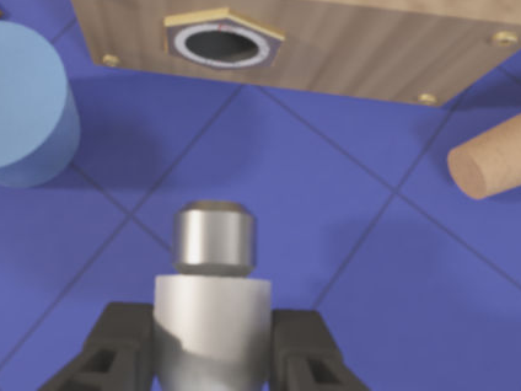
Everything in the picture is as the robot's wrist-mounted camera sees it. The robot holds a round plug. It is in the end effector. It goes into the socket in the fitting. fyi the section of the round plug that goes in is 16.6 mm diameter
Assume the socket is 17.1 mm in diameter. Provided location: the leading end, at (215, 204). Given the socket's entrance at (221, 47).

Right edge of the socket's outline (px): (259, 51)
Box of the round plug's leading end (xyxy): [186, 199, 244, 209]
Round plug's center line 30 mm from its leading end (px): (210, 372)
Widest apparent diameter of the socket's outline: 76 px
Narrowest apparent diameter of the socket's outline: 32 px
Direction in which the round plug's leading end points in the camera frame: [0.04, -0.94, 0.34]
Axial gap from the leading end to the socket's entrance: 35 mm
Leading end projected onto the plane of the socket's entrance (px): (232, 43)
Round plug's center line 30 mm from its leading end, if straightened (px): (197, 371)

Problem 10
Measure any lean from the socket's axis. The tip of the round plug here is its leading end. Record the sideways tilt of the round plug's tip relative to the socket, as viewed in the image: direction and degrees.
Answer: Left, 5°

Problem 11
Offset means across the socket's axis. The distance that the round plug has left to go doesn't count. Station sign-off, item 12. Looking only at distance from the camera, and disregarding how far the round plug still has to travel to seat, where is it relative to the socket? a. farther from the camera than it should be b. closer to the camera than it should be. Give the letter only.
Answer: b

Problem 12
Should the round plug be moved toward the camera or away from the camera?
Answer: away from the camera
